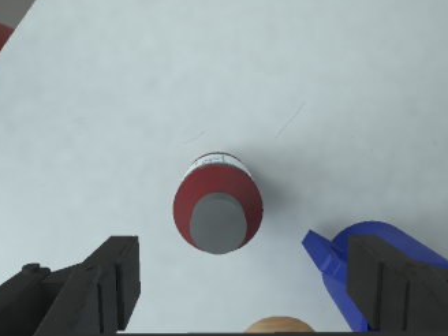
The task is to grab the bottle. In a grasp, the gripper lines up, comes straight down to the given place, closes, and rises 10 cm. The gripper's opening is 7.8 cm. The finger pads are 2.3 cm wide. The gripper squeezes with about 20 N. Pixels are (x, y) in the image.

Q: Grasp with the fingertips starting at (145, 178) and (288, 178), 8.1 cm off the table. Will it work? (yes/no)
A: no
